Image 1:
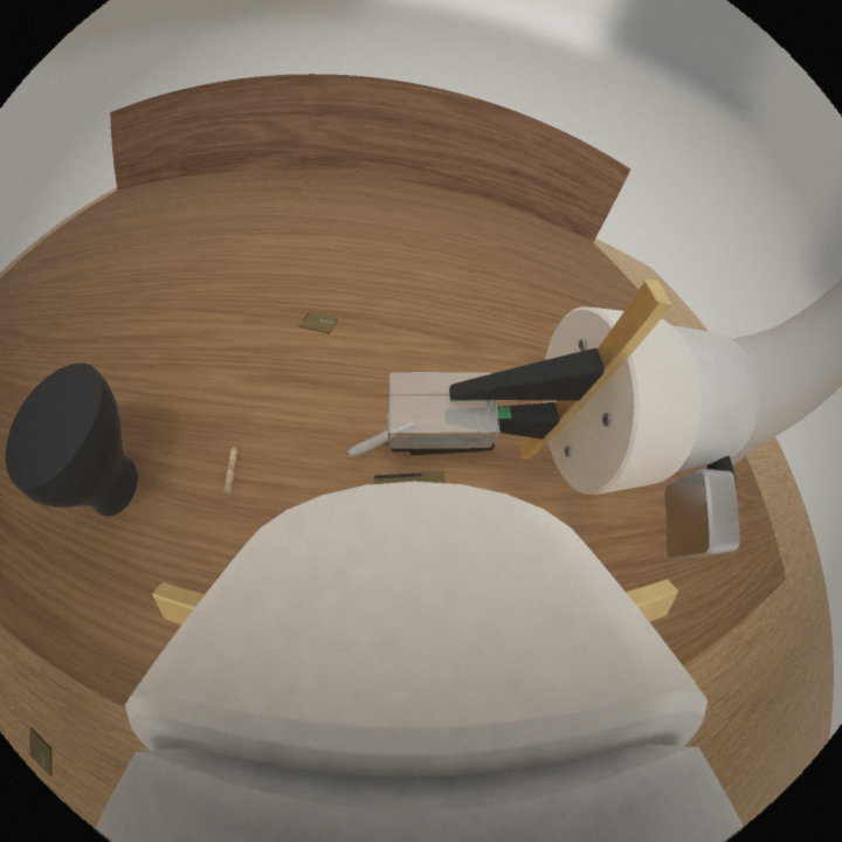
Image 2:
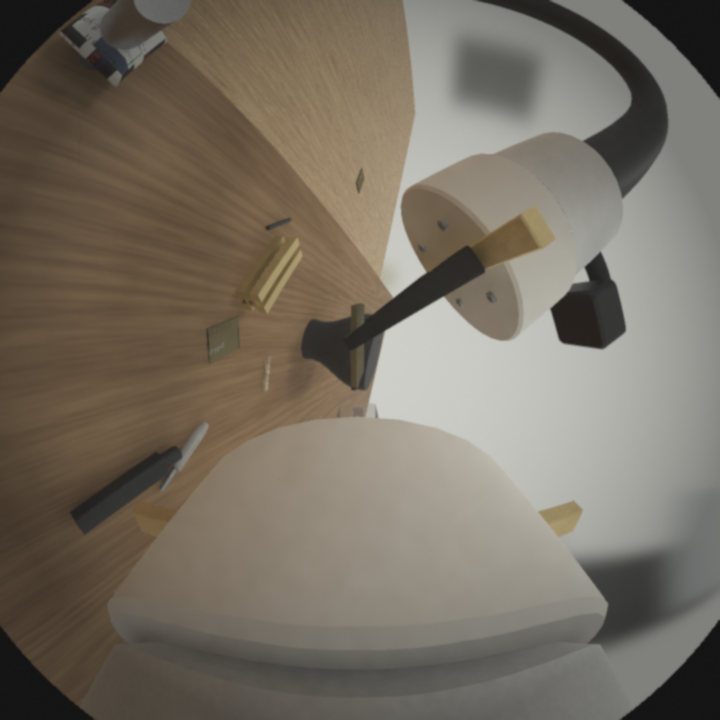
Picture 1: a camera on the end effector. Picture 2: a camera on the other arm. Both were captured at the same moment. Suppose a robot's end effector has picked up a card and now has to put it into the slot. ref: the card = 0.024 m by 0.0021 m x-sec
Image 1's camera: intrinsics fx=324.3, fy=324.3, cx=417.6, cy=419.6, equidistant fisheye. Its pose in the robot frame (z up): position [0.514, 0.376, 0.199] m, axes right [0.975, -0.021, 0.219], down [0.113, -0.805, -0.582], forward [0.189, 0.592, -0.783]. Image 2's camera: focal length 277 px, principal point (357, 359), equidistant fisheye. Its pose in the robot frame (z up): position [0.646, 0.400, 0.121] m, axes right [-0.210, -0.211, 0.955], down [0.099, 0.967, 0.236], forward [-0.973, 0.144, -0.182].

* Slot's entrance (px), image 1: (442, 440)
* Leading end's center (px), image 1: (409, 474)
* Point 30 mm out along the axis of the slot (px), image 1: (445, 526)
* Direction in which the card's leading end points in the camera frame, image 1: [-0.10, -0.91, 0.41]
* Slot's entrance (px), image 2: (357, 417)
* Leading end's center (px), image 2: (357, 381)
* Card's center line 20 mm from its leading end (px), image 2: (358, 333)
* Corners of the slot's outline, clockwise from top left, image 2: (352, 407), (362, 407), (364, 430), (351, 430)
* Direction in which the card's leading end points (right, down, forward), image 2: [0.00, 0.97, 0.23]
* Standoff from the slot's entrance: 12.0 mm
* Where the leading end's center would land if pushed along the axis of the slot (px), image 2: (357, 408)
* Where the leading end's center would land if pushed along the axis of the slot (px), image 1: (409, 441)
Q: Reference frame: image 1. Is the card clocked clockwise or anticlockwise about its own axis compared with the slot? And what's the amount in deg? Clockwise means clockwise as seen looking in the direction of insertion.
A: 8 degrees clockwise
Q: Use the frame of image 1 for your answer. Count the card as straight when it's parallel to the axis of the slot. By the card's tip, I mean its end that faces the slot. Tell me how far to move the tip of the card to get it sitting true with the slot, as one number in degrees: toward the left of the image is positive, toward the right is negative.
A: -6°
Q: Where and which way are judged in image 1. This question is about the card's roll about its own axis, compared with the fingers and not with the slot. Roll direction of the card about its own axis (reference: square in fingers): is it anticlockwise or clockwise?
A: Clockwise
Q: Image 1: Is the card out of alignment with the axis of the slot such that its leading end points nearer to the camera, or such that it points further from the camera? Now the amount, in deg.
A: 0 degrees
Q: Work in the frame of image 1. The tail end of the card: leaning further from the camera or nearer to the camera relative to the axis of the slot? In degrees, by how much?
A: 0 degrees
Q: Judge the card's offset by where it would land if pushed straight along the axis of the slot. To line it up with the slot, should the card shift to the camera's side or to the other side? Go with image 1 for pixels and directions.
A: the other side
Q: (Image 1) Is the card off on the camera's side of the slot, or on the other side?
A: the camera's side
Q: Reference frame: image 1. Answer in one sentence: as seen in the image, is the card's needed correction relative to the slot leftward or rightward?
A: Its needed correction is rightward.
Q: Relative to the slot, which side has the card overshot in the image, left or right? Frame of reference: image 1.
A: Left
